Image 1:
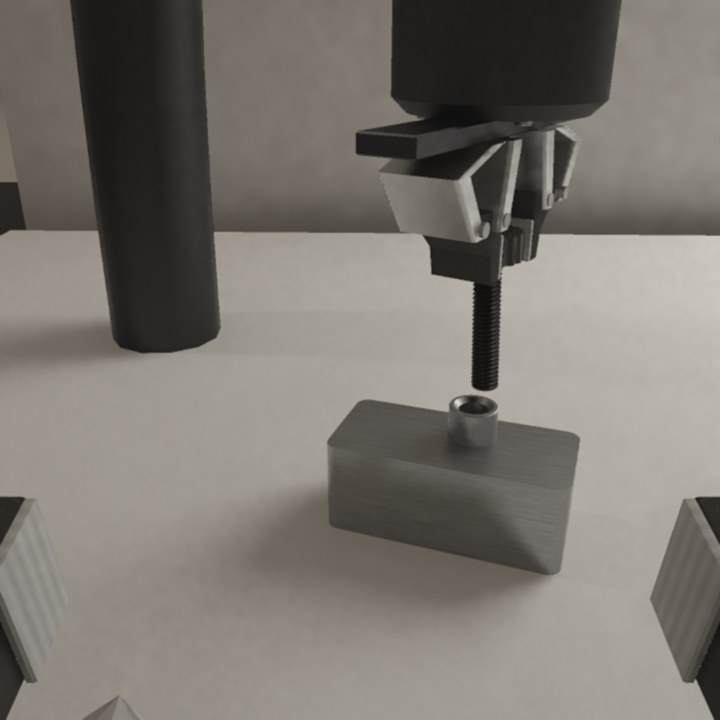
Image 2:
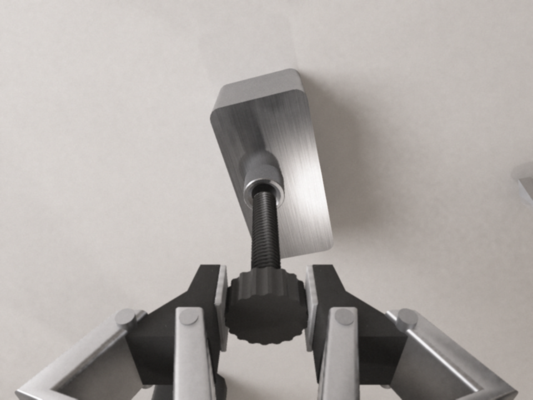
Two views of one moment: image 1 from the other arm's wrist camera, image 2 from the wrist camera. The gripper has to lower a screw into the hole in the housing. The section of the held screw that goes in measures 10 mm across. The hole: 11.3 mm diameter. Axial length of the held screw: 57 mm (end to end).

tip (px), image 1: (484, 386)
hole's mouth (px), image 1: (473, 405)
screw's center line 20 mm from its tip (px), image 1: (485, 334)
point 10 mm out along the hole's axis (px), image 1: (475, 380)
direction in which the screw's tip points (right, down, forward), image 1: [0.04, 0.92, 0.39]
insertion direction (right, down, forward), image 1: [0.00, 0.92, 0.40]
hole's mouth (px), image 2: (264, 196)
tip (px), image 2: (264, 200)
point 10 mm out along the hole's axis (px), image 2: (264, 209)
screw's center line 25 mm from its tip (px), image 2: (265, 242)
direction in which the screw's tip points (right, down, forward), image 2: [-0.02, -0.59, 0.81]
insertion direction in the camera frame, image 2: [0.00, -0.55, 0.83]
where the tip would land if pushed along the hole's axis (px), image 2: (264, 189)
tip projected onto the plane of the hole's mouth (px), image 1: (482, 408)

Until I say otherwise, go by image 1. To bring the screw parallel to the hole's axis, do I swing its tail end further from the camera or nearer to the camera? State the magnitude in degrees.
0°

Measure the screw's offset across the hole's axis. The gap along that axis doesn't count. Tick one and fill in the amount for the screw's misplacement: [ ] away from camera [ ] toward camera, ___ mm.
Toward camera, 1.8 mm

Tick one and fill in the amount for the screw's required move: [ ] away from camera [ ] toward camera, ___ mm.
Away from camera, 1.8 mm

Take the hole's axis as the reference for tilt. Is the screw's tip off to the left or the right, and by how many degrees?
The right, 3°

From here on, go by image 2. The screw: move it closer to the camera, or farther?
Farther

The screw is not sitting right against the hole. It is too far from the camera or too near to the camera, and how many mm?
Too near to the camera, by 3.8 mm.

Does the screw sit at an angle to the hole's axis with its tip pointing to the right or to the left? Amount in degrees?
1° left
